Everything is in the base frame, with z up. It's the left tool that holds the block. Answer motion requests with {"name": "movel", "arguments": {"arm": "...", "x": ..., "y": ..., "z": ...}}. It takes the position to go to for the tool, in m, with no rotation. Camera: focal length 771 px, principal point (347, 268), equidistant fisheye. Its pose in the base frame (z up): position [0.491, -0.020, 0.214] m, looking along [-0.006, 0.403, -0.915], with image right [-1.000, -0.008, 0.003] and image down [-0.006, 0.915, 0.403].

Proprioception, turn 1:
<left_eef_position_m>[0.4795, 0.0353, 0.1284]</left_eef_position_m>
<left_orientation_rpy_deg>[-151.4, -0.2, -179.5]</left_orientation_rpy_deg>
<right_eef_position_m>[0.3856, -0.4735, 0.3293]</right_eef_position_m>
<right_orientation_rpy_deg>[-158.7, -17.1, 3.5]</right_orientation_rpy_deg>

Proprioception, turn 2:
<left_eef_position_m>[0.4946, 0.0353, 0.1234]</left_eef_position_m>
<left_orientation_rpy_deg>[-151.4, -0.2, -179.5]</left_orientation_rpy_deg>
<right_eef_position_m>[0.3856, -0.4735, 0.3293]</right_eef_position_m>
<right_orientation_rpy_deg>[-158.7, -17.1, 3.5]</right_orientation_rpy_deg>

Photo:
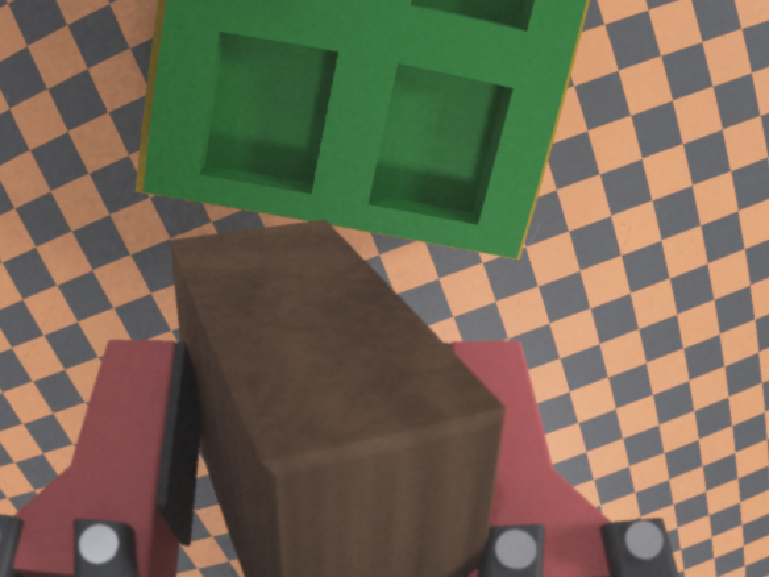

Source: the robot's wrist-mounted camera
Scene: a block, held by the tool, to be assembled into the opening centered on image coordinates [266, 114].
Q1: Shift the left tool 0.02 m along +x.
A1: {"name": "movel", "arguments": {"arm": "left", "x": 0.5146, "y": 0.0353, "z": 0.1234}}

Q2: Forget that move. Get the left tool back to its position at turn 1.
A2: {"name": "movel", "arguments": {"arm": "left", "x": 0.4795, "y": 0.0353, "z": 0.1284}}

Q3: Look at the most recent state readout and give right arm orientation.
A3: [-158.7, -17.1, 3.5]
